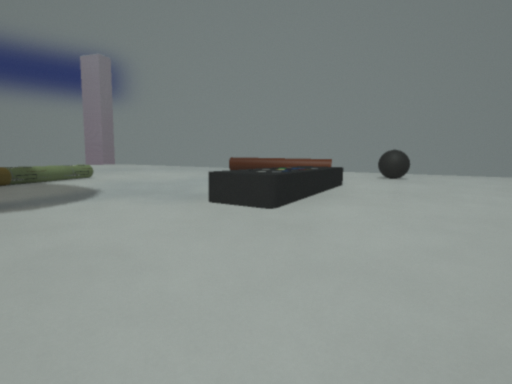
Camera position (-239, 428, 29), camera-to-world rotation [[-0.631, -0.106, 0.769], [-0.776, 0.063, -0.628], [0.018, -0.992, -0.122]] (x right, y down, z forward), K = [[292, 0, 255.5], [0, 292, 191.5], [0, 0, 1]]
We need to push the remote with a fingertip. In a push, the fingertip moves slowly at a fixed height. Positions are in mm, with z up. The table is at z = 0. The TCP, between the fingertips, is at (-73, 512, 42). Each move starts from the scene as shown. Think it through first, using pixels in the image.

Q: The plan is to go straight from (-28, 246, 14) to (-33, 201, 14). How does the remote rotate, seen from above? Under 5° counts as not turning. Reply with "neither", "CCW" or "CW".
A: Center of mass: (293, 180)
Path: (264, 172) to (300, 171)
Looking along the push, its line passes 37 mm left of the center of mass.
Pushing on the left turns it clockwise.
Answer: CW

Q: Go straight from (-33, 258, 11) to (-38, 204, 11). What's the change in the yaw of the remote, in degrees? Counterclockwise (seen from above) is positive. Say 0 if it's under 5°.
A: Center of mass: (293, 180)
Path: (257, 176) to (301, 175)
Looking along the push, its line passes 31 mm left of the center of mass.
Pushing on the left turns it clockwise.
Answer: -12

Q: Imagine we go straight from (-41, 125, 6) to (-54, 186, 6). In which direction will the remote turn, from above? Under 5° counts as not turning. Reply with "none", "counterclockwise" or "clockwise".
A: Center of mass: (293, 180)
Path: (349, 178) to (325, 180)
Looking along the push, its line passes 1 mm left of the center of mass.
That leaves almost no lever to turn it.
Answer: none
